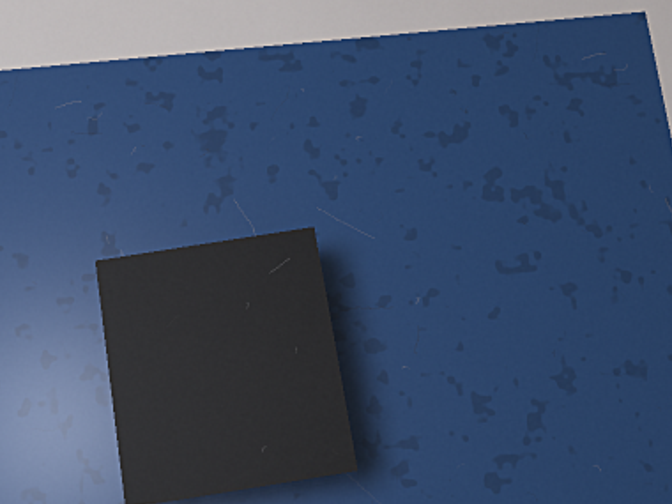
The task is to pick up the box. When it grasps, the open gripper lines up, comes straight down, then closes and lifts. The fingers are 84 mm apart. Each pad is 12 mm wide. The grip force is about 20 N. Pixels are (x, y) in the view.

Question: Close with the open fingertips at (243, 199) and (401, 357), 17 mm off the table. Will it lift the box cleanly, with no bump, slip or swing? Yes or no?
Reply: No
